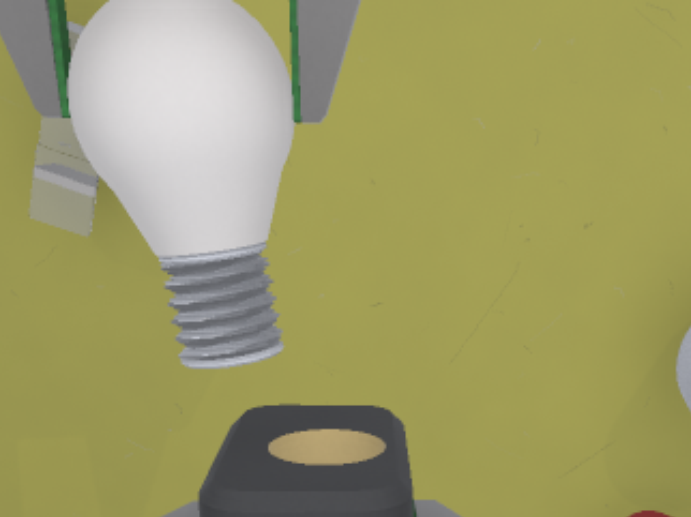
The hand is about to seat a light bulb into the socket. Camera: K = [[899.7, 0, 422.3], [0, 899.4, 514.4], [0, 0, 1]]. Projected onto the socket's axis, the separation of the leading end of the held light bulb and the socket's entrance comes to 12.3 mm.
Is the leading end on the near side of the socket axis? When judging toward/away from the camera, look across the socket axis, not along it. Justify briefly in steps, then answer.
Leading end at (233, 356), socket at (327, 446)
Gap along the axis ≈ 12.3 mm
Pushed straight in, it lands at (238, 430)
Its miss has a component of 17.8 px to the far side
Scale that way ≈ 1.82 px/mm
Offset = 17.8 / 1.82 = 9.8 mm
Answer: no

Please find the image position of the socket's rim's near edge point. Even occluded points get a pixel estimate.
(330, 464)

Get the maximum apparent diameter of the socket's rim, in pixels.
118

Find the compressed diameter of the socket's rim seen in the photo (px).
35

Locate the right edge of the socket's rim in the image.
(385, 444)

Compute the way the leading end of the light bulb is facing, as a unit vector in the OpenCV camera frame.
[0.11, 0.92, 0.38]

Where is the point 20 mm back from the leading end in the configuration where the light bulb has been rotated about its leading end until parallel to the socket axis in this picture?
(225, 225)

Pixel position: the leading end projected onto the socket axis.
(325, 368)
